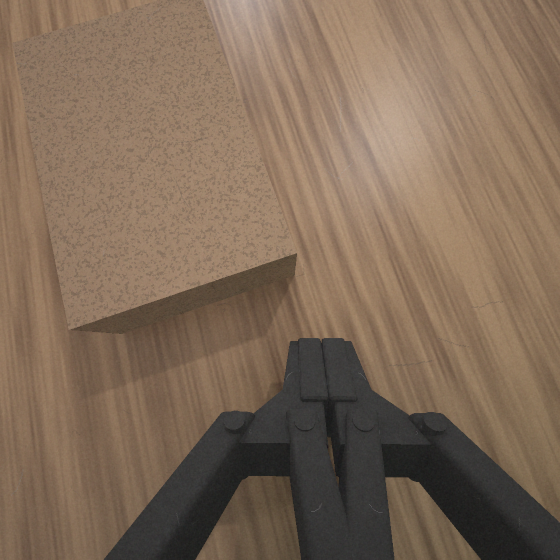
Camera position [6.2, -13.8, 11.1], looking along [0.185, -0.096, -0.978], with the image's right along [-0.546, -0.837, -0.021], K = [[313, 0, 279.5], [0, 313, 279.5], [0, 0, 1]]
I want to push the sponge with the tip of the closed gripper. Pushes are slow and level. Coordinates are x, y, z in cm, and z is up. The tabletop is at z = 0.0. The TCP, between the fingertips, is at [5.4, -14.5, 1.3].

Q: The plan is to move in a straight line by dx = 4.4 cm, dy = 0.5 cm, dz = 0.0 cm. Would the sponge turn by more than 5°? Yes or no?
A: No

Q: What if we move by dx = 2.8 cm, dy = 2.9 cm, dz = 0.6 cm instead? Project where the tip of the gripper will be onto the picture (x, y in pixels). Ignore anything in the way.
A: [184, 331]

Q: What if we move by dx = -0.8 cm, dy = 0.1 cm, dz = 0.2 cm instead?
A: [331, 384]

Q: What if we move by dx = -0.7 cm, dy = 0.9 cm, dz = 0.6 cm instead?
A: [309, 397]
